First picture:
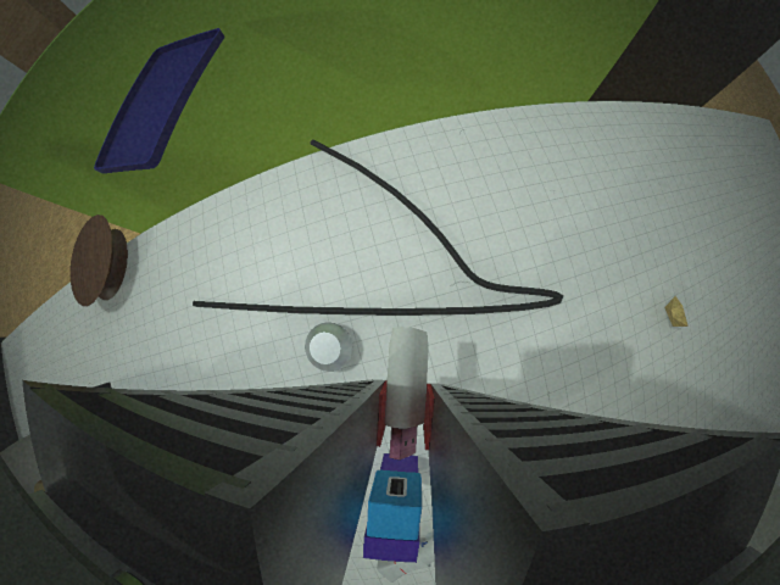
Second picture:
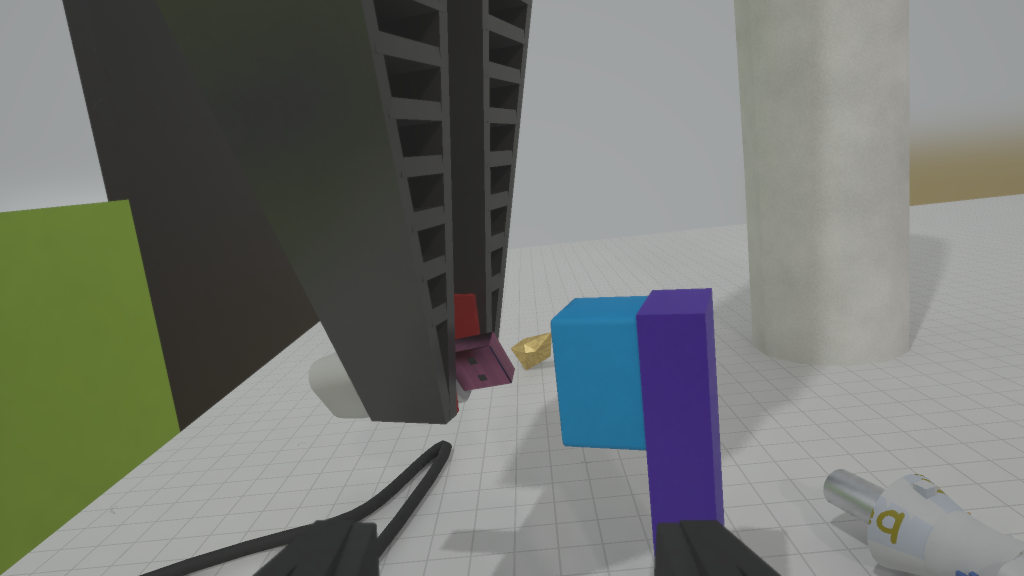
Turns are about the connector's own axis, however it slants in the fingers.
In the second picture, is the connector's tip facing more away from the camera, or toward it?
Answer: Toward
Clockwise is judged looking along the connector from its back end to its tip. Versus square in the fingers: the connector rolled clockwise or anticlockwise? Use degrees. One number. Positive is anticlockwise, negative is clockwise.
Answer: -28
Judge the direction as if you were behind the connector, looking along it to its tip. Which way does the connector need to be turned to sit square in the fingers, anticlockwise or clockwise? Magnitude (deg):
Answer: 28 degrees anticlockwise
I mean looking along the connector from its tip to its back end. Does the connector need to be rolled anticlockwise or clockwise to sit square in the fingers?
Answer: Clockwise
